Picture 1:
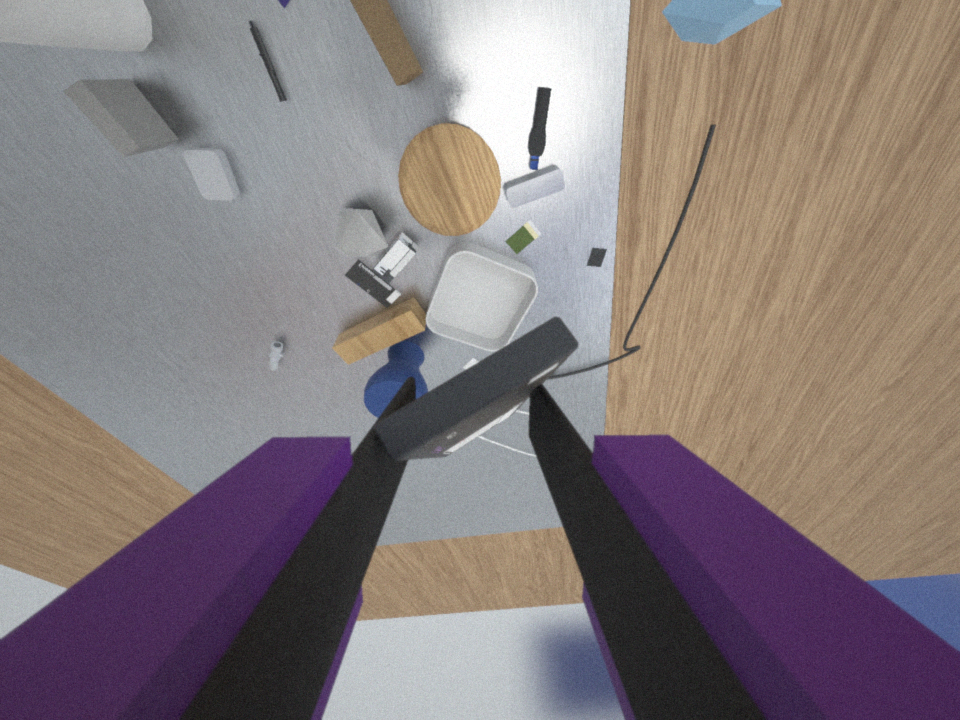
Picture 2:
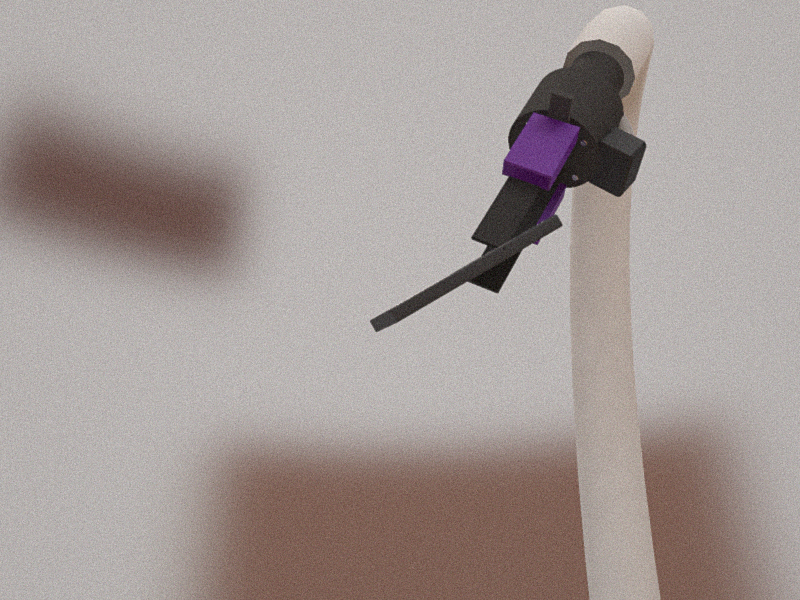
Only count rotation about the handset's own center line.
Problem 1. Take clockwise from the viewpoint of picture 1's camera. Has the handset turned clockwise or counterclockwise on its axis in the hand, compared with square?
Counterclockwise

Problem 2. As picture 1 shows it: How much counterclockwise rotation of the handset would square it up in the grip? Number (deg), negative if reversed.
-32
